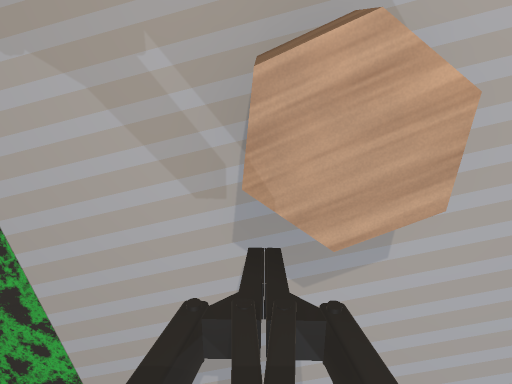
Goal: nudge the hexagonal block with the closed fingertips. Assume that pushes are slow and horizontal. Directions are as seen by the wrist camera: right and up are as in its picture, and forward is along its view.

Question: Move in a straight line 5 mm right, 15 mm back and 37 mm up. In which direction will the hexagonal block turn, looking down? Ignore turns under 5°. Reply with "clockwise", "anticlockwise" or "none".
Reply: clockwise

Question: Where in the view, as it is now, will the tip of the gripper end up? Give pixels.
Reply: [278, 166]
